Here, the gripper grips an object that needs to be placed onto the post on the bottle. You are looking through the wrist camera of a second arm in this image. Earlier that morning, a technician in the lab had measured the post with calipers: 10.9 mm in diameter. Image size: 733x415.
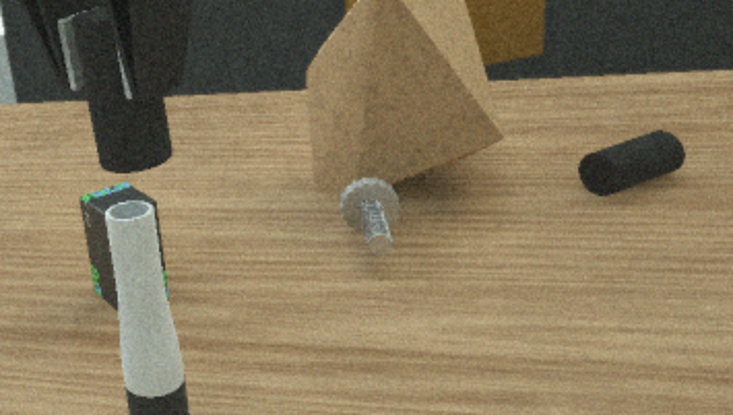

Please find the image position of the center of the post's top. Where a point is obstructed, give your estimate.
[129, 210]
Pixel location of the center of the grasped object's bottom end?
[136, 159]
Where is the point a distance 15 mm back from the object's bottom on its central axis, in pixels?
[124, 91]
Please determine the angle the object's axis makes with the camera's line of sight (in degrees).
70
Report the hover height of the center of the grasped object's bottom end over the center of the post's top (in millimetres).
14.0
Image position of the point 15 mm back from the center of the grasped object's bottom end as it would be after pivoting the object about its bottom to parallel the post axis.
[126, 90]
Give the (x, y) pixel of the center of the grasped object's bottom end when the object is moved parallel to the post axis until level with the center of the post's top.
[145, 219]
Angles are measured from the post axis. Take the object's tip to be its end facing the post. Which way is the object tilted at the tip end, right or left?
Right
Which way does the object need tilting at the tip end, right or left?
Left
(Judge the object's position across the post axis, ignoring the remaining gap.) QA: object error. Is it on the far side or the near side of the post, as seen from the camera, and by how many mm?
Near side, 6.0 mm
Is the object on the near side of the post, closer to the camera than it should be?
Yes
